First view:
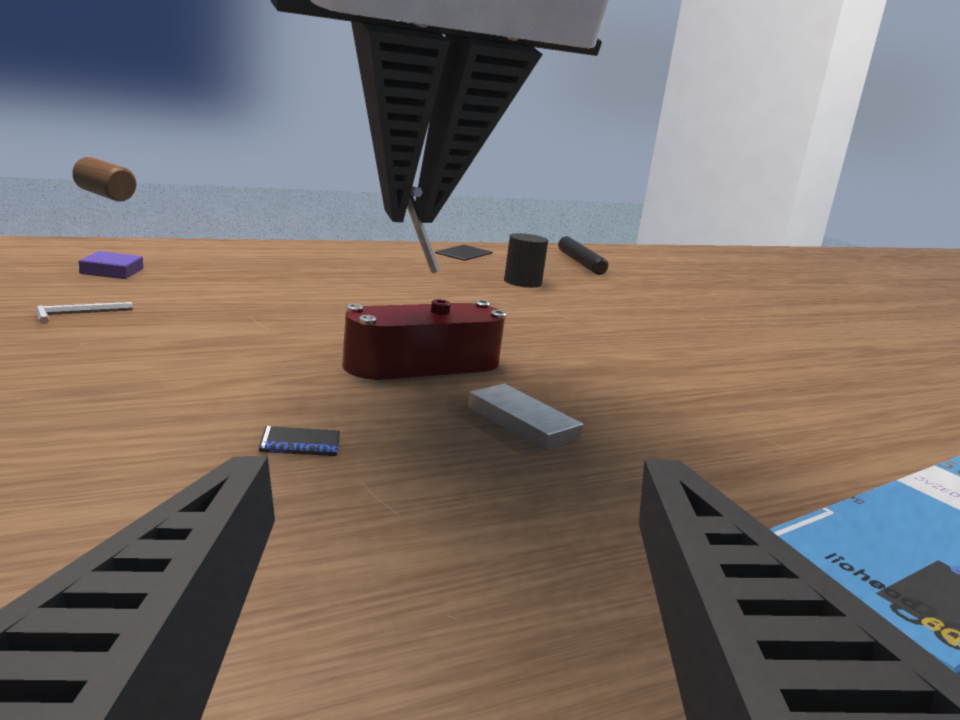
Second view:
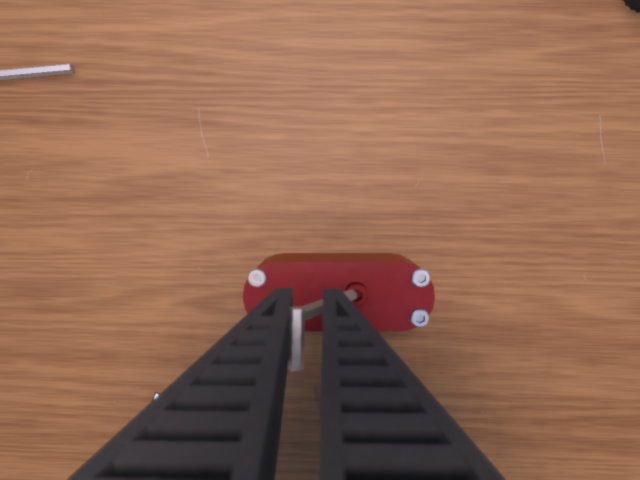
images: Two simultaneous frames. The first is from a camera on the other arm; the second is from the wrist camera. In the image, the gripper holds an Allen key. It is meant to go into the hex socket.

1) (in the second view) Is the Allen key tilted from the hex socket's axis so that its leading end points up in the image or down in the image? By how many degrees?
5° down
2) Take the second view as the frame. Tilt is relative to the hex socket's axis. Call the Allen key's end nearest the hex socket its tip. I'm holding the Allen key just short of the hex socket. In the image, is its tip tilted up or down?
Down
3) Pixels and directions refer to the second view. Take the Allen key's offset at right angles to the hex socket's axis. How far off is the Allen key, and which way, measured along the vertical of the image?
3.3 mm toward the top
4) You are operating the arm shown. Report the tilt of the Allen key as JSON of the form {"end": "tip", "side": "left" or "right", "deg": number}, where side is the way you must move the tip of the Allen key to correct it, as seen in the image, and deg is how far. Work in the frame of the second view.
{"end": "tip", "side": "left", "deg": 25}
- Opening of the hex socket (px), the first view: (441, 301)
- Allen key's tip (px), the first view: (435, 271)
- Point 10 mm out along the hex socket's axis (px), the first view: (443, 278)
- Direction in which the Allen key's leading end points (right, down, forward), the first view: [0.30, 0.85, 0.44]
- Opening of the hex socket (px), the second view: (356, 295)
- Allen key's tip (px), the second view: (351, 295)
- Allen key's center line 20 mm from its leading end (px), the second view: (325, 305)
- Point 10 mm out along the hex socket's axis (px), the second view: (358, 303)
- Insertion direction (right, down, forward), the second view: [0.02, -0.11, 0.99]
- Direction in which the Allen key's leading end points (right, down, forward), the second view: [0.43, -0.02, 0.90]
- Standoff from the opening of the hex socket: 12.0 mm
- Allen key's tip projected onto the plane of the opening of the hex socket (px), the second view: (349, 286)
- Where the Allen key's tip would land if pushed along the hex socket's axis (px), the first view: (432, 299)
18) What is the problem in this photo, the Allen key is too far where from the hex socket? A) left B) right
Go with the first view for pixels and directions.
A
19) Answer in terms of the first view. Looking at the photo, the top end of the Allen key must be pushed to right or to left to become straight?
right
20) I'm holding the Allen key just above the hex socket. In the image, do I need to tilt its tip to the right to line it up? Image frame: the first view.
No
